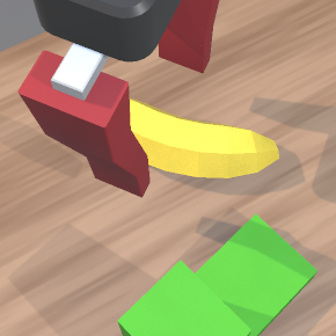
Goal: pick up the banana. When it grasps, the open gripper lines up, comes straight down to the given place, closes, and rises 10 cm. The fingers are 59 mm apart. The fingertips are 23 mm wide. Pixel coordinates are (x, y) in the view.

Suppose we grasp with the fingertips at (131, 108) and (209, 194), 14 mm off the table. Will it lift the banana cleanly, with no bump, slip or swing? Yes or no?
No
